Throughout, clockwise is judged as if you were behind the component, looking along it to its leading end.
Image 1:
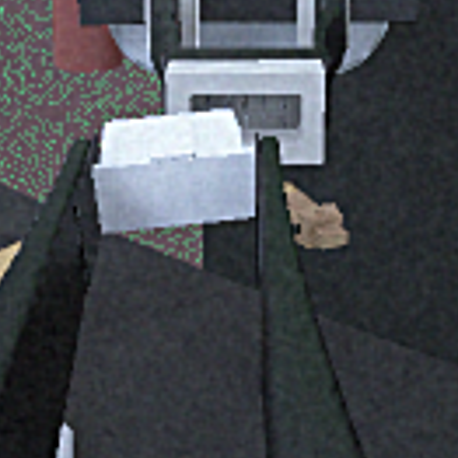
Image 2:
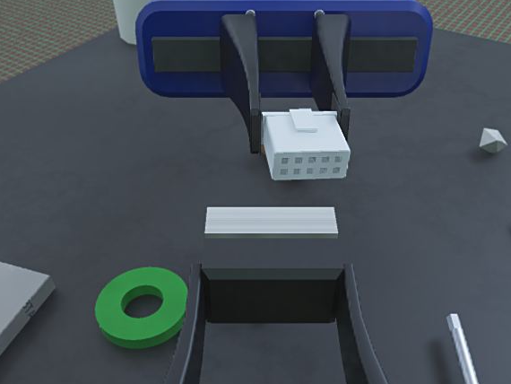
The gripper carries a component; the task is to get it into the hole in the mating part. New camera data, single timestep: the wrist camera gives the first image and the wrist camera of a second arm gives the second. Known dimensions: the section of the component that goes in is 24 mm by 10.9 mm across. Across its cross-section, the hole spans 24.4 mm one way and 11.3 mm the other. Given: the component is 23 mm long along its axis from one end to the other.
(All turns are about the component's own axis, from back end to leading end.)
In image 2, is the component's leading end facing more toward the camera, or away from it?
toward

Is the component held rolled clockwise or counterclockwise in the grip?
counterclockwise

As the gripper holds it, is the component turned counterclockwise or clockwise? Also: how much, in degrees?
counterclockwise, 3.3 deg
